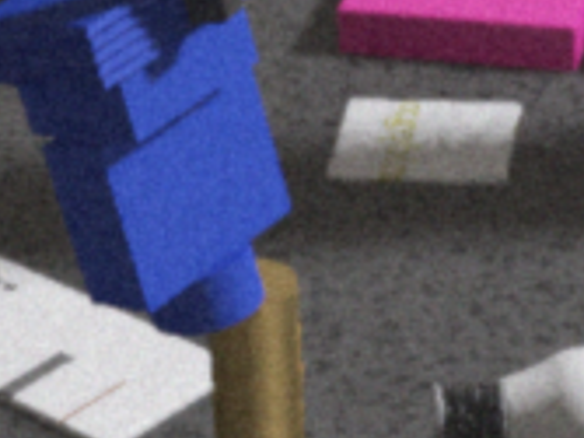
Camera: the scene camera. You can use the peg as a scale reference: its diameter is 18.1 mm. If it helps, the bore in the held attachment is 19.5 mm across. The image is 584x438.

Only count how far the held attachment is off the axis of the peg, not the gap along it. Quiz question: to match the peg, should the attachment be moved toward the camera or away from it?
Away from it
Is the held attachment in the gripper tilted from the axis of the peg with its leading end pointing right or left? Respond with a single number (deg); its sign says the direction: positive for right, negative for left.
12
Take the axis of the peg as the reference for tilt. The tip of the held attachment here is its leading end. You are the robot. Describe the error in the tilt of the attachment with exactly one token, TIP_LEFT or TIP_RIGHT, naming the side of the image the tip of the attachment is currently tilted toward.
TIP_RIGHT
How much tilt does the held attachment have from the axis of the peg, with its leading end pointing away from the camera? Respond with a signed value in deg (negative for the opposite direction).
-7
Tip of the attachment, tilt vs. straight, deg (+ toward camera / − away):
7°
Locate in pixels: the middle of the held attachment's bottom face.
(208, 309)
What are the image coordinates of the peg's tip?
(251, 283)
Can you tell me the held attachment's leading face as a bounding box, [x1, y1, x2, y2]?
[152, 281, 264, 338]
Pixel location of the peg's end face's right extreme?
(297, 280)
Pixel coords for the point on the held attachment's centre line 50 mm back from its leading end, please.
(136, 68)
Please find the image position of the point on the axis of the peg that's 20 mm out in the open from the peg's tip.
(246, 192)
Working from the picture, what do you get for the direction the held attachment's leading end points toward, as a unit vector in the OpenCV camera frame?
[0.28, 0.86, 0.42]
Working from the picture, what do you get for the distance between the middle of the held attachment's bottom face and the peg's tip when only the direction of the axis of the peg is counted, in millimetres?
3 mm
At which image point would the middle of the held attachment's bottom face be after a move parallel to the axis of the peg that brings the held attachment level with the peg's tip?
(209, 323)
